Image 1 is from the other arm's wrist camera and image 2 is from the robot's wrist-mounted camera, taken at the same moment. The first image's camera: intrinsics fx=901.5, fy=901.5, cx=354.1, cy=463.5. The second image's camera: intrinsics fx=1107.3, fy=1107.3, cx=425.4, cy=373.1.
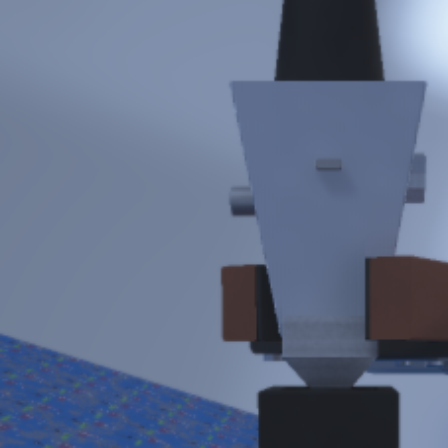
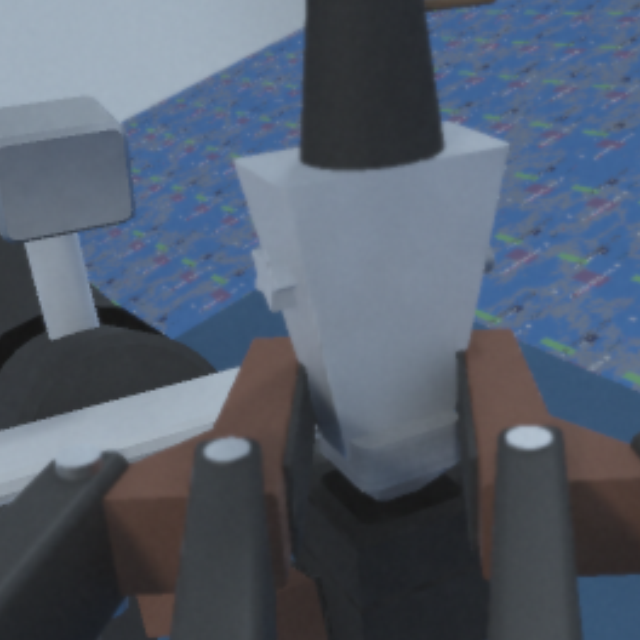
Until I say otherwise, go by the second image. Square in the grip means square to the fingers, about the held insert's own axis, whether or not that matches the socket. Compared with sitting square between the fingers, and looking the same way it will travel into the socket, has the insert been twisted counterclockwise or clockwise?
counterclockwise
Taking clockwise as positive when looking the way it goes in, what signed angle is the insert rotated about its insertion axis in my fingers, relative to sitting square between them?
-29°
